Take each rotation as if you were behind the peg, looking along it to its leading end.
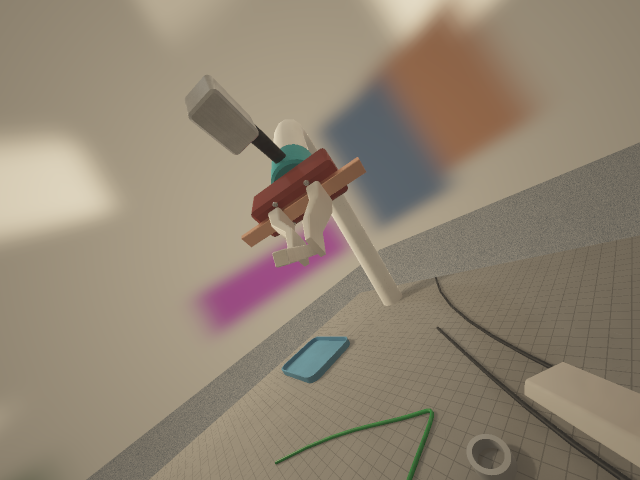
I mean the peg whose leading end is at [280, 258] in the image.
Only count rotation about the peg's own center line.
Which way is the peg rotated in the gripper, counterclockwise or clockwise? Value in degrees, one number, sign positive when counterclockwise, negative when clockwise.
13.4
